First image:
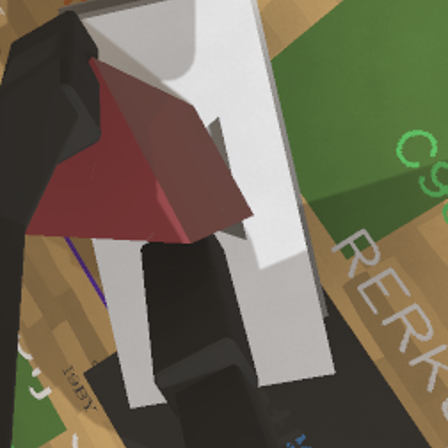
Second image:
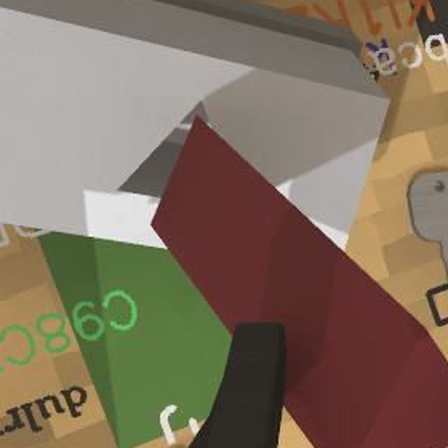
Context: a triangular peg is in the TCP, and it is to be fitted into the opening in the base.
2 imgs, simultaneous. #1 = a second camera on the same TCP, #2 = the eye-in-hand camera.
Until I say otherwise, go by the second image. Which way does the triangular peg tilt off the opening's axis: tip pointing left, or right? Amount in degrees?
Left, 14 degrees
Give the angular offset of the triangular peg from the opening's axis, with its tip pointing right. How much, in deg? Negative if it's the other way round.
-14
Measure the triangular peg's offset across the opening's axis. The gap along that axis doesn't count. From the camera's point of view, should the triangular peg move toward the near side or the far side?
Toward the near side.
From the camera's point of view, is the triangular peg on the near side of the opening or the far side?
The far side.
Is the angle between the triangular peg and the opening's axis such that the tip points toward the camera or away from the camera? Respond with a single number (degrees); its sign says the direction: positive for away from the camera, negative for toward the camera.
-1
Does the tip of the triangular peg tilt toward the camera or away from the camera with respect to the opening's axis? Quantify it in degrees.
Toward, 1 degree
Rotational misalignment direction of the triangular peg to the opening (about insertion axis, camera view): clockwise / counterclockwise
counterclockwise
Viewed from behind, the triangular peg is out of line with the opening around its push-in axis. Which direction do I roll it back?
Clockwise
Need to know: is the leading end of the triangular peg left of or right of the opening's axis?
Right
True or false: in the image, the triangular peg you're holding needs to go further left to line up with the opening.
True
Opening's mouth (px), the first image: (196, 185)
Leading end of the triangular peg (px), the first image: (192, 176)
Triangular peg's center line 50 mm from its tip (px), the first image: (158, 176)
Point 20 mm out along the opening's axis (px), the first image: (195, 204)
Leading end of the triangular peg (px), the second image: (204, 181)
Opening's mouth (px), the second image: (187, 168)
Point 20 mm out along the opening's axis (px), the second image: (192, 199)
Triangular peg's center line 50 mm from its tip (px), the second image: (280, 263)
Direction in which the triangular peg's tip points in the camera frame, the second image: [-0.48, -0.48, 0.74]
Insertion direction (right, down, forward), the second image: [-0.25, -0.53, 0.81]
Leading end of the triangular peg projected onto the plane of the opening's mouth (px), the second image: (201, 171)
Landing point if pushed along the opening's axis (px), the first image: (193, 170)
